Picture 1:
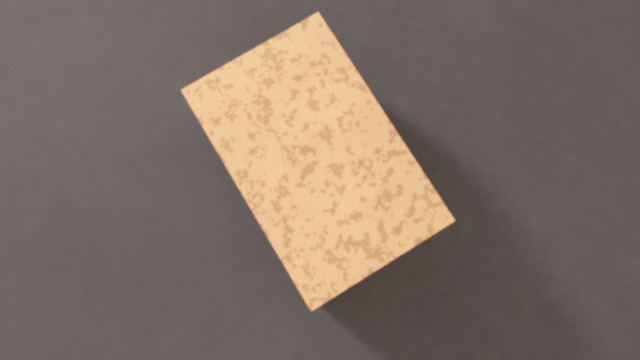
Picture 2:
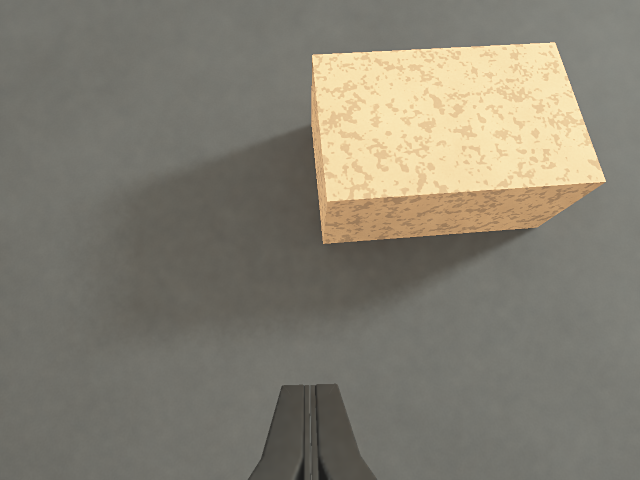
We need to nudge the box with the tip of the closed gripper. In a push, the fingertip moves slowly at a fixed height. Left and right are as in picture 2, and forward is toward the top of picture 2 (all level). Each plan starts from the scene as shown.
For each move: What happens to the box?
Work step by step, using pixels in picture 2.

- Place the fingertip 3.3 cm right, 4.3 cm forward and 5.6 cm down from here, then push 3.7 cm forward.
Center of mass: (433, 148)
Path: (397, 283) to (391, 195)
Looking along the push, its line passes 1.7 cm left of the center of mass.
Pushing on the left turns it clockwise.
Answer: It slides, and turns clockwise by about 15° (seen from above).

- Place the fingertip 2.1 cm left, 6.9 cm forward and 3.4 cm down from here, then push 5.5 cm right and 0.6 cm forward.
Center of mass: (433, 148)
Path: (251, 197) to (406, 184)
Looking along the push, its line passes 2.2 cm right of the center of mass.
Pushing on the right turns it counterclockwise.
Answer: It slides, and turns counterclockwise by about 15° (seen from above).

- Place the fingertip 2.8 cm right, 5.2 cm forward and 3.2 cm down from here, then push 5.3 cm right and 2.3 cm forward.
Center of mass: (433, 148)
Path: (395, 242) to (540, 182)
Looking along the push, its line passes 3.4 cm right of the center of mass.
Pushing on the right turns it counterclockwise.
Answer: It slides, and turns counterclockwise by about 10° (seen from above).

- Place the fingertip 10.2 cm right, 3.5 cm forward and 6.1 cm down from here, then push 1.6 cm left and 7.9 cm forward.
Center of mass: (433, 148)
Path: (571, 308) to (500, 136)
Looking along the push, its line passes 3.9 cm right of the center of mass.
Pushing on the right turns it counterclockwise.
Answer: It slides, and turns counterclockwise by about 40° (seen from above).
